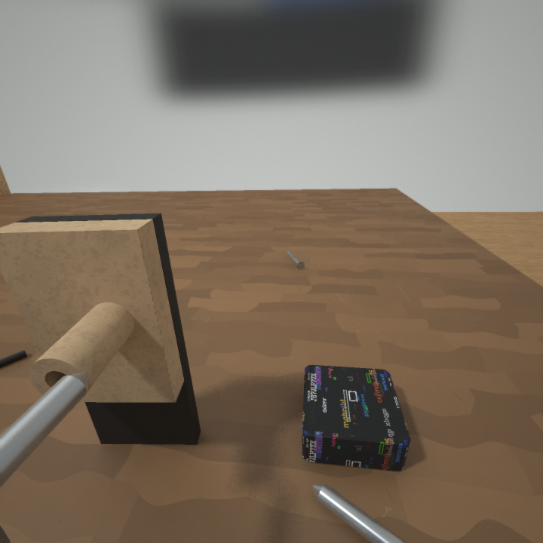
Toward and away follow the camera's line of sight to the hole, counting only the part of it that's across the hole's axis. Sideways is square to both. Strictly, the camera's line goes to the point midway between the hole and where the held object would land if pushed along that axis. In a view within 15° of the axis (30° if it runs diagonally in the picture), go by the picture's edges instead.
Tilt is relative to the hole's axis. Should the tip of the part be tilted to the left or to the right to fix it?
The tip should be tilted to the left.
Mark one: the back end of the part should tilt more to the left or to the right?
right
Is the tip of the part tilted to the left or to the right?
The tip is tilted to the right.
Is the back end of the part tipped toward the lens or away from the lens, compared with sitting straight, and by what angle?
Away from the lens, 7°
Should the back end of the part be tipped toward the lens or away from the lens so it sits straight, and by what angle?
Toward the lens, 7°
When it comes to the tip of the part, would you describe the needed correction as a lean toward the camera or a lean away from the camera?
Away
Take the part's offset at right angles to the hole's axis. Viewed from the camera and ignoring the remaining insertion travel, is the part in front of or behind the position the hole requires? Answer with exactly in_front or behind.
in_front
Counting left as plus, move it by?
5 mm
